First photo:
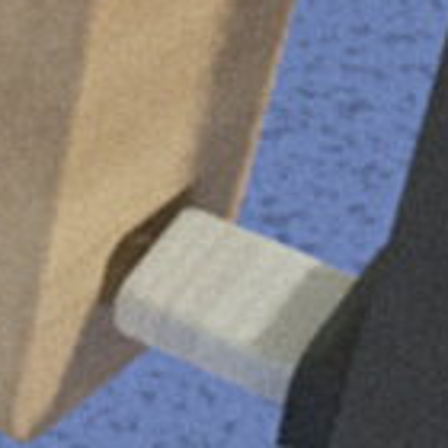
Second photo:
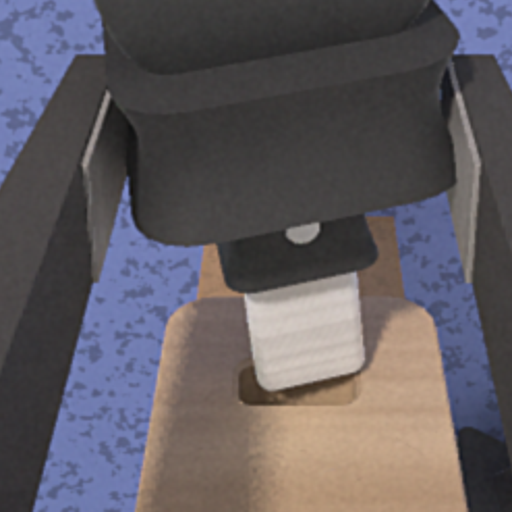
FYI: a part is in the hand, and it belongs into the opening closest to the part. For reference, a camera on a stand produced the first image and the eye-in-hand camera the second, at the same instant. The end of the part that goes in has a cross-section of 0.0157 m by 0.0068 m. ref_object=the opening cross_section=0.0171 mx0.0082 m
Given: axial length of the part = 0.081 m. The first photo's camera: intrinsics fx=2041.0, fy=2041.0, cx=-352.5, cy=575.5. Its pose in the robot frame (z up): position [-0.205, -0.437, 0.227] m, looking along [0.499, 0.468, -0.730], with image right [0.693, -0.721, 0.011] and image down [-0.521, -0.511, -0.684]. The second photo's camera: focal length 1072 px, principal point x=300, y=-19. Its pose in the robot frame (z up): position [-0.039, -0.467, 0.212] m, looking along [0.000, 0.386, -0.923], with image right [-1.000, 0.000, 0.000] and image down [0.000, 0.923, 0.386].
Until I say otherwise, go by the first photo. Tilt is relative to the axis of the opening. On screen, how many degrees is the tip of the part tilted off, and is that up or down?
4°, down
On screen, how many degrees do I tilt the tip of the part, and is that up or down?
4°, up
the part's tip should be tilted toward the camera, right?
no
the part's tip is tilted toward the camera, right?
yes
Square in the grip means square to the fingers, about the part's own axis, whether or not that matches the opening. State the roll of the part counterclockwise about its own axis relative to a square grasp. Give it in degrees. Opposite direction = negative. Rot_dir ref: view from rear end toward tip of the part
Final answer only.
+12
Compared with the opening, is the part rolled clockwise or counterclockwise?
counterclockwise
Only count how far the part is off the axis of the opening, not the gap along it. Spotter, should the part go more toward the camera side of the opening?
No
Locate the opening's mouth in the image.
x=151, y=243
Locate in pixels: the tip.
x=151, y=267
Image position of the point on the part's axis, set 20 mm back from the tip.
x=322, y=342
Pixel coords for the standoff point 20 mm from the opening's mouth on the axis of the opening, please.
x=312, y=327
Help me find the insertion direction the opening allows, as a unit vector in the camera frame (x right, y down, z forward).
[-0.72, -0.51, 0.47]
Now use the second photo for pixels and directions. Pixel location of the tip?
x=309, y=365
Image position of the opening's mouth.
x=296, y=380
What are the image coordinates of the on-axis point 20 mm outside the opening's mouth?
x=296, y=267
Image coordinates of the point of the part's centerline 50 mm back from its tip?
x=274, y=59
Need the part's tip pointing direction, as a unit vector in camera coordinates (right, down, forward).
[0.09, 0.92, 0.39]
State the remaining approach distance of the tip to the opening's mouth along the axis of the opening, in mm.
1.7 mm
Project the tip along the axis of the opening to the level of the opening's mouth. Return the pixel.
x=309, y=374
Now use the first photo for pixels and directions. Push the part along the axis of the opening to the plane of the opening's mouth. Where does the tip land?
x=139, y=260
